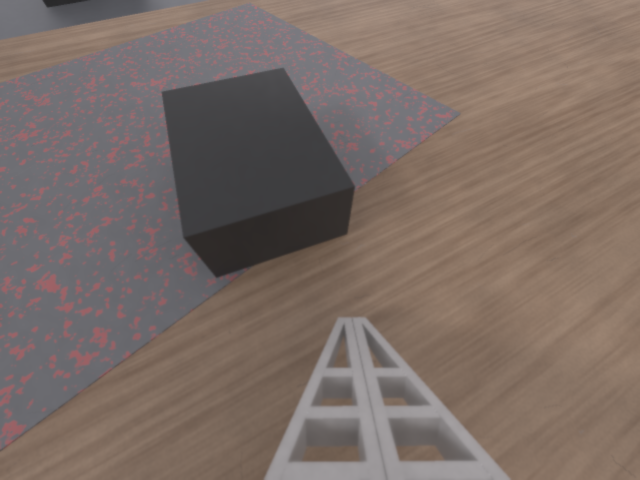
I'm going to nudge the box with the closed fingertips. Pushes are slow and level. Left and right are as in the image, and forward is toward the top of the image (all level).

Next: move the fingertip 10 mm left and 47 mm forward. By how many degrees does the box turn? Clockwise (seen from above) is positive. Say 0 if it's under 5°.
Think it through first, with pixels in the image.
The push goes from [351, 323] to [319, 203].
In the image, it goes mostly up.
The center of mass is at [253, 162]. Projected to the push's height, it's at [255, 168].
The push's line passes right of the center of mass.
Pushing up, right of the center of mass, turns it counterclockwise.
Answer: -8
